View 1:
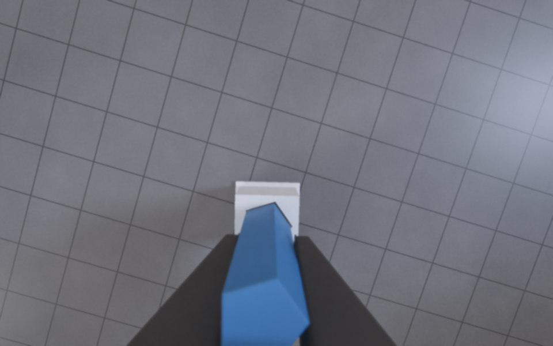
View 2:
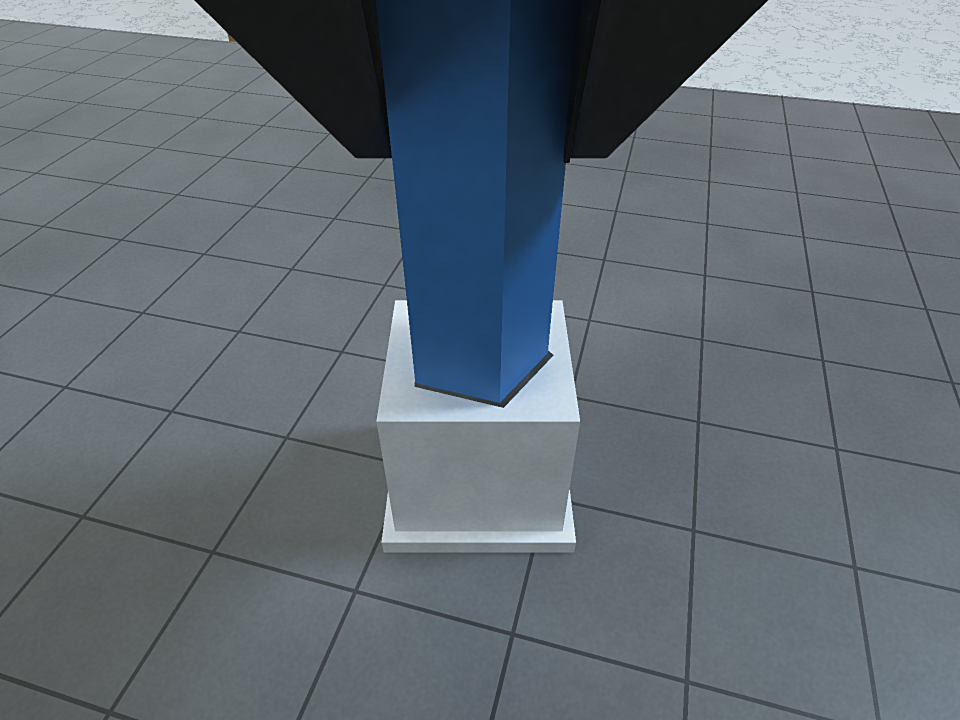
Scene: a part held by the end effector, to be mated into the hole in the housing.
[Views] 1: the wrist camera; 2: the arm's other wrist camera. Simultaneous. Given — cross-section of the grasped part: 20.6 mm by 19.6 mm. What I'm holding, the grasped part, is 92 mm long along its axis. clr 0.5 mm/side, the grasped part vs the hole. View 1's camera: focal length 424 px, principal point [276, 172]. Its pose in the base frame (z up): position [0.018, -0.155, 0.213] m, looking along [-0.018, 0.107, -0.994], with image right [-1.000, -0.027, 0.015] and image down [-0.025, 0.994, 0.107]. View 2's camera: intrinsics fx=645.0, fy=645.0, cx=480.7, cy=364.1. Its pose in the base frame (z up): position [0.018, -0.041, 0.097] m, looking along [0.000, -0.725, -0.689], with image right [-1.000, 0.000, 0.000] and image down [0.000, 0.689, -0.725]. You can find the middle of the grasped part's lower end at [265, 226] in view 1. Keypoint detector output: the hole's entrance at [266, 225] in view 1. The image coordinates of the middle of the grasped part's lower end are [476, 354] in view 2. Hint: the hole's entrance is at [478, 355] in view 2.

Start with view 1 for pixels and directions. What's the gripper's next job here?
It's lined up and straight, so slide it straight in.
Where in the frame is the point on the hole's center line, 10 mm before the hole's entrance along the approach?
[266, 231]
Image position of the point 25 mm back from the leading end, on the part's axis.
[265, 241]
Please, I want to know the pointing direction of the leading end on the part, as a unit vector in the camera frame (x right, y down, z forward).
[-0.01, -0.11, 0.99]
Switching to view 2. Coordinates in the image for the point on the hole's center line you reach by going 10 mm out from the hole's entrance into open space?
[478, 302]
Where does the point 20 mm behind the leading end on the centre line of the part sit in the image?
[475, 241]
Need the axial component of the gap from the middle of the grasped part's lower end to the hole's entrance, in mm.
0.2
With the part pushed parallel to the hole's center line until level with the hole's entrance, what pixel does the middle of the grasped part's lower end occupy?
[476, 355]
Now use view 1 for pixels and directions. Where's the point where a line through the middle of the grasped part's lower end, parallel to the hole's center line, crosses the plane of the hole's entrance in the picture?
[265, 226]
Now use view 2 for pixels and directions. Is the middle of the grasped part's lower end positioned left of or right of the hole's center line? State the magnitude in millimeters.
0.3 mm left
